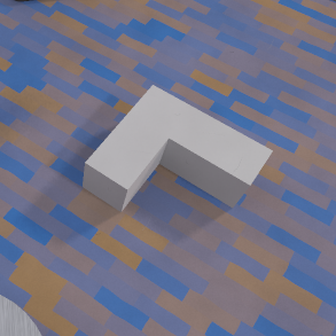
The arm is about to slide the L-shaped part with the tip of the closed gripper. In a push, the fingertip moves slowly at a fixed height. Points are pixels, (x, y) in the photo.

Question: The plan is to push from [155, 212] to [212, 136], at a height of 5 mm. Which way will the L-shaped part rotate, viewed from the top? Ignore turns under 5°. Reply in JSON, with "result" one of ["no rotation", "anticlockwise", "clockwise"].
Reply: {"result": "anticlockwise"}
